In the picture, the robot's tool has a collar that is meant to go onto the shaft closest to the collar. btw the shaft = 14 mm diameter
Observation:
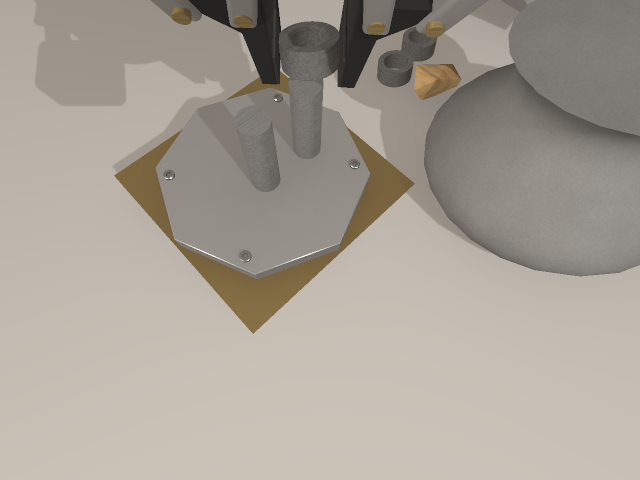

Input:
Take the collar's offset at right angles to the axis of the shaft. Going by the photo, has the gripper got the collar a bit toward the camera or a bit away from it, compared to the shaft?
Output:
A bit toward the camera, 2 mm.

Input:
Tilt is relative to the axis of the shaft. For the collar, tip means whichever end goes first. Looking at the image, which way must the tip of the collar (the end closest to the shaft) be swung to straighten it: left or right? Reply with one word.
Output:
left

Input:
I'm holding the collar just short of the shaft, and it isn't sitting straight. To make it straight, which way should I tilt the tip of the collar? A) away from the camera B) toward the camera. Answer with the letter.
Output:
A

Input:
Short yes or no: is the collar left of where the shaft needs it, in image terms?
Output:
No
